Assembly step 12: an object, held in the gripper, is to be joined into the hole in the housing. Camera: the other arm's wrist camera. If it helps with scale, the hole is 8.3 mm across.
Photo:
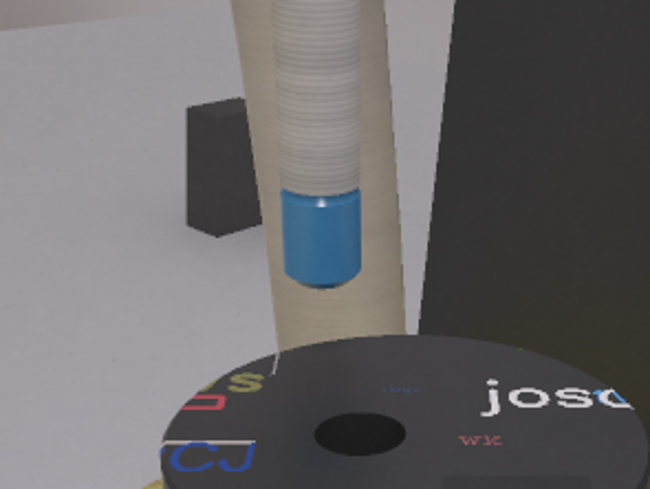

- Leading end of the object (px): (322, 277)
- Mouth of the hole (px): (360, 433)
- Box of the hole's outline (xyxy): [314, 412, 405, 455]
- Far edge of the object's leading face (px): (322, 265)
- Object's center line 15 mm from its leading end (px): (318, 124)
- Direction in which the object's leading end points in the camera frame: [-0.02, 0.81, 0.59]
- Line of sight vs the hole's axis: 62°
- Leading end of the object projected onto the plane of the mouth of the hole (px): (325, 348)

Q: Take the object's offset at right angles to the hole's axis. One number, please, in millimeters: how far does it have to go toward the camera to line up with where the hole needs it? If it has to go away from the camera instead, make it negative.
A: +18.7 mm

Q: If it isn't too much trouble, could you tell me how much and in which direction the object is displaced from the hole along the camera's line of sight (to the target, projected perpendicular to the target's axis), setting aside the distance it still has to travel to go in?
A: 18.7 mm away from the camera
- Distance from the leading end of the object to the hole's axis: 18.9 mm
